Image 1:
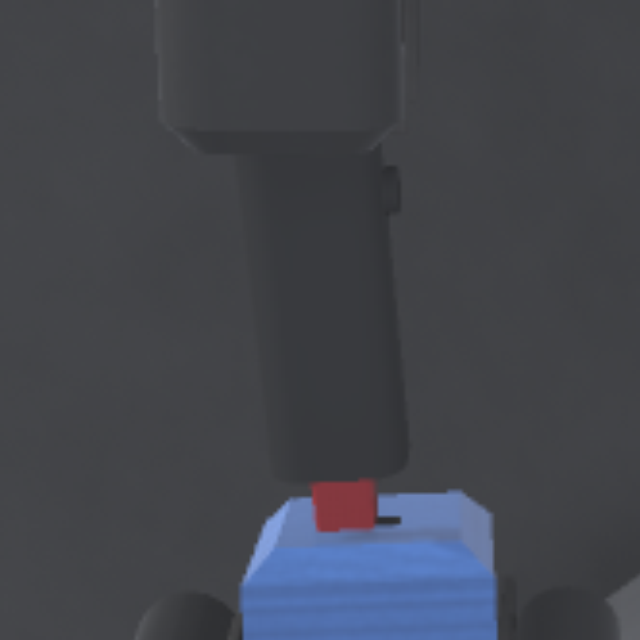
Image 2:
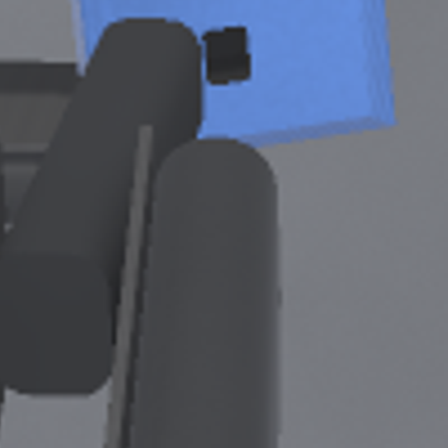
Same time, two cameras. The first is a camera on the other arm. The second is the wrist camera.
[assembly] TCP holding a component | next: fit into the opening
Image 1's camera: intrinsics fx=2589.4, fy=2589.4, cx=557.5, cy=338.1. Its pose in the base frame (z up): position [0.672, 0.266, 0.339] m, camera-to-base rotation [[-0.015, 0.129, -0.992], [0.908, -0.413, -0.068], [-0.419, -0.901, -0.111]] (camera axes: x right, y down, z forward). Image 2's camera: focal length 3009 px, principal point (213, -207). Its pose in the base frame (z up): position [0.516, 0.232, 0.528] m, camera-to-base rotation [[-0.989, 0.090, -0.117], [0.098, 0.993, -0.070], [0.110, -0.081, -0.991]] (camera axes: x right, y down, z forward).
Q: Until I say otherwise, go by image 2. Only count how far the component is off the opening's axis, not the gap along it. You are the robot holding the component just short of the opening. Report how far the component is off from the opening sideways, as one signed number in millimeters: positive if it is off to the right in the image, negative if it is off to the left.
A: -4.4 mm
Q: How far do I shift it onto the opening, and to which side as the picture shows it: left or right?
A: 4.4 mm to the right
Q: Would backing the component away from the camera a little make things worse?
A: No
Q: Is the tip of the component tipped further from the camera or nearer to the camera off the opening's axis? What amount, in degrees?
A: 6 degrees further
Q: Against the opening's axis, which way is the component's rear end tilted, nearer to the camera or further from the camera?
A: Nearer
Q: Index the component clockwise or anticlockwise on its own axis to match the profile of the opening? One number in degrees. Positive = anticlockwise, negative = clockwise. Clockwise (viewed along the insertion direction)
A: 4
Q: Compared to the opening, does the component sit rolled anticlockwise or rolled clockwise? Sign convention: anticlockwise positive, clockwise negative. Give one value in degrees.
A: -4
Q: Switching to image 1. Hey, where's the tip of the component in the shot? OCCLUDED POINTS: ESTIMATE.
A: (347, 521)
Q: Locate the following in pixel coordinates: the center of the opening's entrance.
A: (370, 521)
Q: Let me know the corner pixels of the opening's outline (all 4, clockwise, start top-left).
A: (340, 518), (401, 515), (400, 525), (338, 527)
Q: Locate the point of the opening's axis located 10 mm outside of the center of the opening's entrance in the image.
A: (364, 381)
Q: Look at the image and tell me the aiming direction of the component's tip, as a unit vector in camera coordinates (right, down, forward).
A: [0.06, 0.92, 0.40]
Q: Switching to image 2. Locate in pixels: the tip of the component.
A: (161, 54)
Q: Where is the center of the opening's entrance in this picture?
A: (227, 55)
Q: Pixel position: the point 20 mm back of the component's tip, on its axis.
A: (113, 171)
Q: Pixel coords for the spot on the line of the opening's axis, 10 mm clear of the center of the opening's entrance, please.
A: (248, 112)
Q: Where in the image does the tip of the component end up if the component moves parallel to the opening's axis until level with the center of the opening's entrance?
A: (159, 48)
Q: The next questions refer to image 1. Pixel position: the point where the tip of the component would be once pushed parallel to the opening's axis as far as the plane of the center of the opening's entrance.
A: (348, 536)
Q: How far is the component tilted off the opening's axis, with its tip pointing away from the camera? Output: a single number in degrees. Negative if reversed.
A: 16
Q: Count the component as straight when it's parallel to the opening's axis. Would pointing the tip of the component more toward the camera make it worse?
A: No
